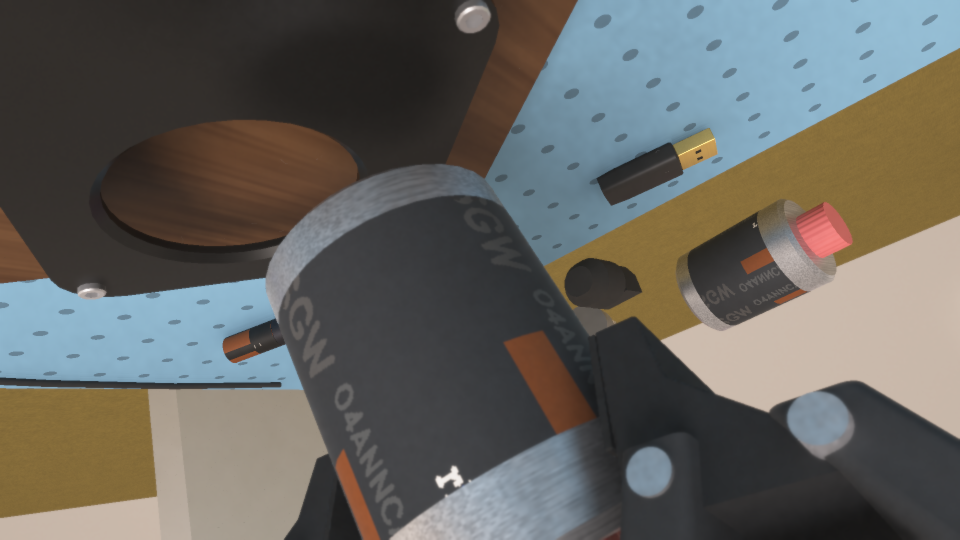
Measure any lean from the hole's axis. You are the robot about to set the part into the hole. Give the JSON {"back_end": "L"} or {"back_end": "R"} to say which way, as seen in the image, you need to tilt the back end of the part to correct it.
{"back_end": "L"}

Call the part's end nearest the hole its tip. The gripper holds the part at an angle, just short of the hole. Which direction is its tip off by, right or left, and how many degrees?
Left, 10.1 degrees

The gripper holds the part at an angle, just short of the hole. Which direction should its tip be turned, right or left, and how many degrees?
Right, 10.1 degrees

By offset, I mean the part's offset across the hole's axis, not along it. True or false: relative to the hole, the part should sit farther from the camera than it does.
True

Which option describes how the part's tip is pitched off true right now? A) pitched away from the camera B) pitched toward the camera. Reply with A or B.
A

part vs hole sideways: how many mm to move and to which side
22 mm, left

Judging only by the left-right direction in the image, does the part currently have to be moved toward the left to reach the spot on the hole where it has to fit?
Yes
